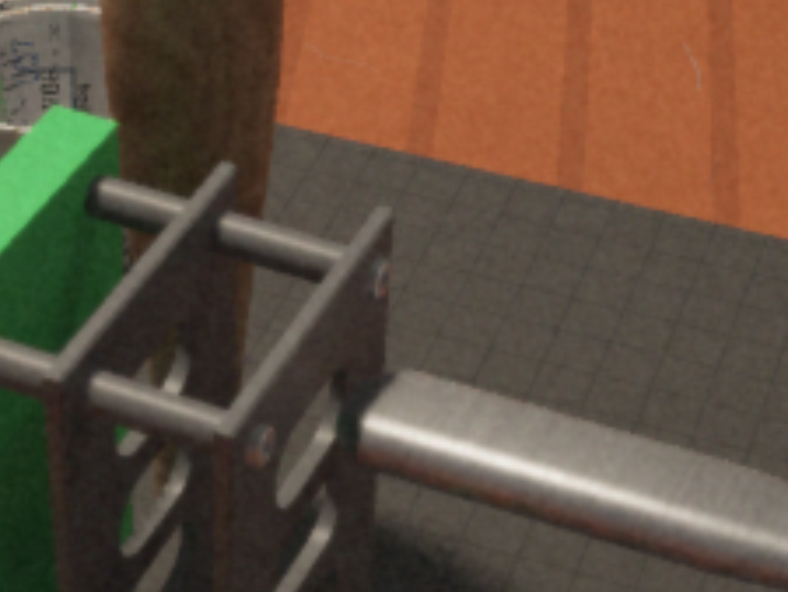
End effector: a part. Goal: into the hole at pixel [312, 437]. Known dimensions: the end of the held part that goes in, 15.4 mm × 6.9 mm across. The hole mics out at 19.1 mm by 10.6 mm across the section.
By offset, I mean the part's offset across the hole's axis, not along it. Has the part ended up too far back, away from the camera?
Yes

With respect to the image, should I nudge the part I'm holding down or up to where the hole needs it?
down

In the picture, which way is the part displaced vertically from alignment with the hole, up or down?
Up
